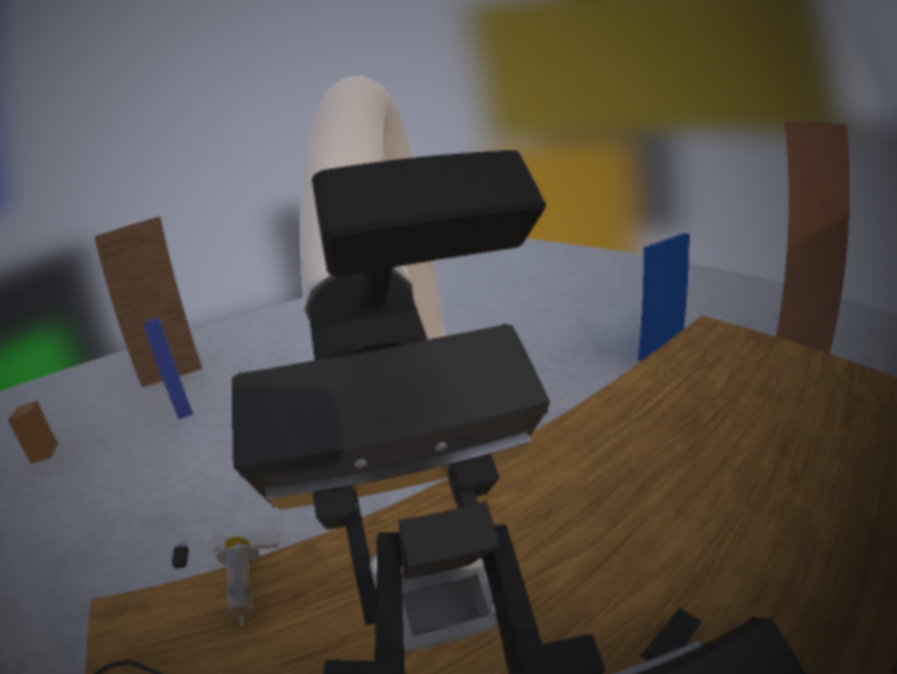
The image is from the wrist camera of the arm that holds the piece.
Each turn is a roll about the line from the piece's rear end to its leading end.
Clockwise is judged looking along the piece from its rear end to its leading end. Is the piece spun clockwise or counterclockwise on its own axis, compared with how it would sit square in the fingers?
counterclockwise
